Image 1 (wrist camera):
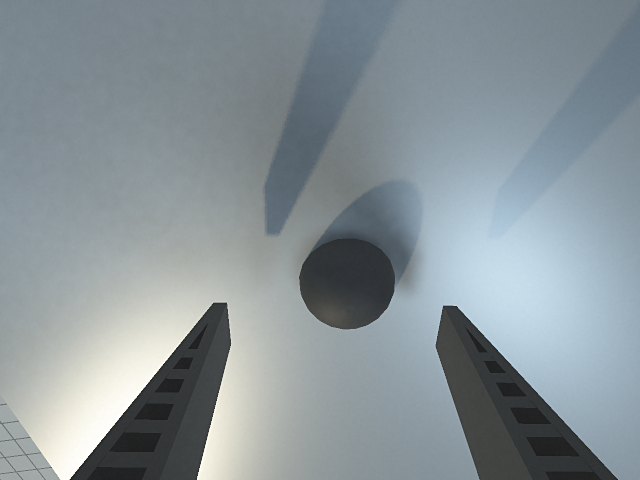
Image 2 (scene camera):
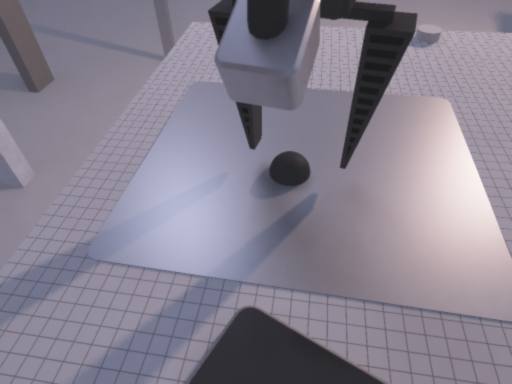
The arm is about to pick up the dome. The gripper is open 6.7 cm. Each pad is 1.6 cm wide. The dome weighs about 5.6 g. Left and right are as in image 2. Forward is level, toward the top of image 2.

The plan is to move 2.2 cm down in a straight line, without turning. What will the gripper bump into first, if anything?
The table
